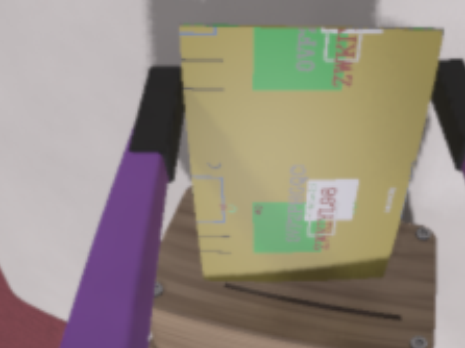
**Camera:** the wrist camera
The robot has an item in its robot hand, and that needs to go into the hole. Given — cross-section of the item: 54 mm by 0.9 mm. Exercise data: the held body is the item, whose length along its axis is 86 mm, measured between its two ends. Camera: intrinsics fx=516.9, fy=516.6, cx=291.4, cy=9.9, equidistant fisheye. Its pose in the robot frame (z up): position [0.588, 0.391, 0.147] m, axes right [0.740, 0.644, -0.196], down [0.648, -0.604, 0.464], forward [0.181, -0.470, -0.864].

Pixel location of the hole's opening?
(312, 304)
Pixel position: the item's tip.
(294, 280)
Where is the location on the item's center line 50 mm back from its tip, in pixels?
(305, 161)
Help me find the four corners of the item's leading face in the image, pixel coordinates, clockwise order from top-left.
(208, 278), (378, 275), (379, 278), (208, 281)
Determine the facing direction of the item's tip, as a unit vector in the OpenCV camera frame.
[-0.04, 0.90, 0.43]
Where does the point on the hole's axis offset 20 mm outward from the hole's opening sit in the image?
(320, 270)
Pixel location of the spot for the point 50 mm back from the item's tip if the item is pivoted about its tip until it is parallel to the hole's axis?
(312, 171)
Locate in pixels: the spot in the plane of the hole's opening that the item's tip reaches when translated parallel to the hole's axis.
(293, 290)
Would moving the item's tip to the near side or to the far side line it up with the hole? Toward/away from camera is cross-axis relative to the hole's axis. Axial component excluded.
Near side
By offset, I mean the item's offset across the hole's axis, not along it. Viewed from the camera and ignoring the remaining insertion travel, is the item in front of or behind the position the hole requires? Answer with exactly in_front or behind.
behind
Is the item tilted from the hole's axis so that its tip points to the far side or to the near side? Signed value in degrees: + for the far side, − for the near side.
-3
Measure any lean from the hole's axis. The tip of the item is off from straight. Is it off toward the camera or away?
toward
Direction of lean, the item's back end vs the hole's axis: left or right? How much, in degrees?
Left, 3°
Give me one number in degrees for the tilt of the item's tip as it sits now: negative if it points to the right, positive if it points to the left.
-3°
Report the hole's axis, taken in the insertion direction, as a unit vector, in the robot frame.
[0.59, -0.80, 0.00]
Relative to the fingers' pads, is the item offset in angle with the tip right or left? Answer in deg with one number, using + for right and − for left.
-2
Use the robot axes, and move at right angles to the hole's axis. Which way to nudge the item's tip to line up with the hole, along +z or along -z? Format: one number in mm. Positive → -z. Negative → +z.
-3.6
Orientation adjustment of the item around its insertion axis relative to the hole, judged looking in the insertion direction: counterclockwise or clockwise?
clockwise
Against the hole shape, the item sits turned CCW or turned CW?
CCW
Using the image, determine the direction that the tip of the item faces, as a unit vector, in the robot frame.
[0.63, -0.78, 0.05]
